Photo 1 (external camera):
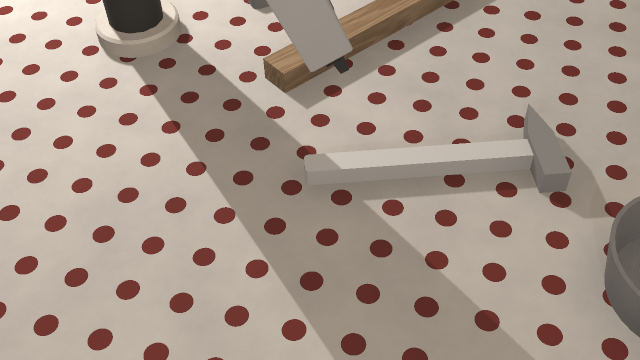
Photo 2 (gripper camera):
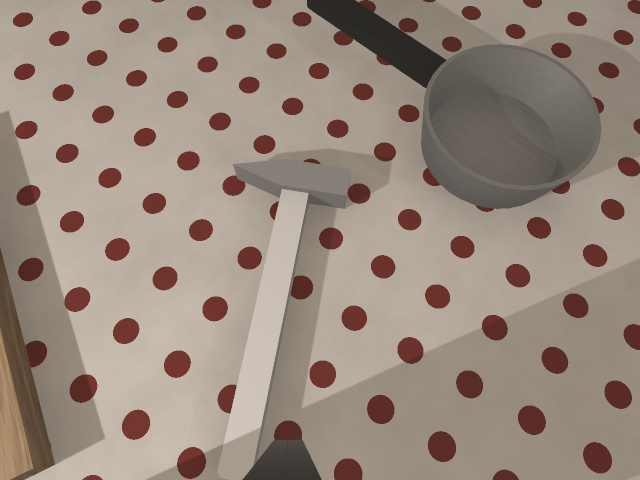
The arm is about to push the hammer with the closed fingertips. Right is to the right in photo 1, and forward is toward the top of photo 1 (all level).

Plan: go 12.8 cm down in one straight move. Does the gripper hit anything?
No
